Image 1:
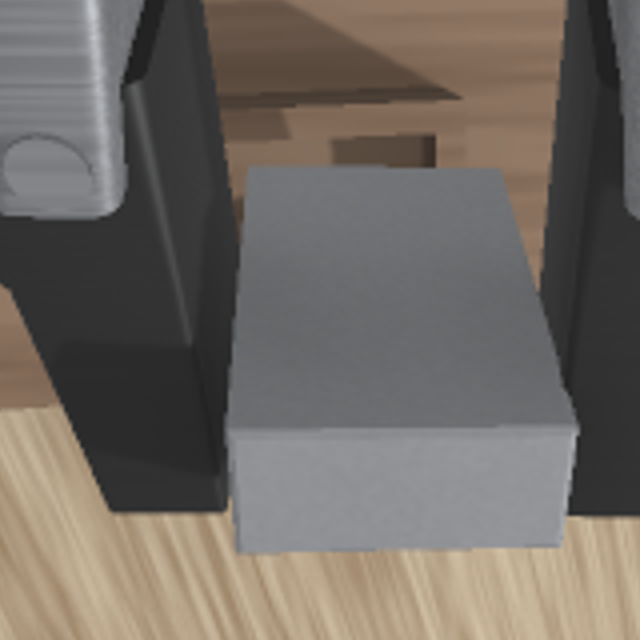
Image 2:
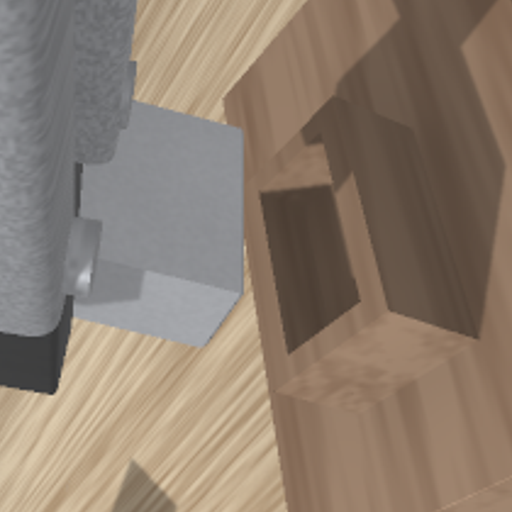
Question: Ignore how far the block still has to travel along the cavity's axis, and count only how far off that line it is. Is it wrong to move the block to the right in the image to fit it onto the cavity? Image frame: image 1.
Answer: Yes
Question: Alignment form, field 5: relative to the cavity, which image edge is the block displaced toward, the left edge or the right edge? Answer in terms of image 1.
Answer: Right edge
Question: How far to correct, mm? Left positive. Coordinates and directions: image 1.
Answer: 3.6 mm
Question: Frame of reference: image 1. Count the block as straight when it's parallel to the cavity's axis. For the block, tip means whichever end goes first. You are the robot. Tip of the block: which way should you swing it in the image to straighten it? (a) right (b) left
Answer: b
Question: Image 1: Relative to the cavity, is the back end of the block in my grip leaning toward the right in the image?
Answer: No
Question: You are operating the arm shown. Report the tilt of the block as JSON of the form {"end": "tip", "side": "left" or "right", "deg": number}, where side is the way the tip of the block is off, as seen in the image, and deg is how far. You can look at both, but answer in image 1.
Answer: {"end": "tip", "side": "right", "deg": 7}
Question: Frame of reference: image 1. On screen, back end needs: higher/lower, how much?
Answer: Higher, 13°
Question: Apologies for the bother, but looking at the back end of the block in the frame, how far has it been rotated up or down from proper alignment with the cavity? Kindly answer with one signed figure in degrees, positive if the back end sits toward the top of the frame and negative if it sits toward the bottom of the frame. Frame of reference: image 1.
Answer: -13°
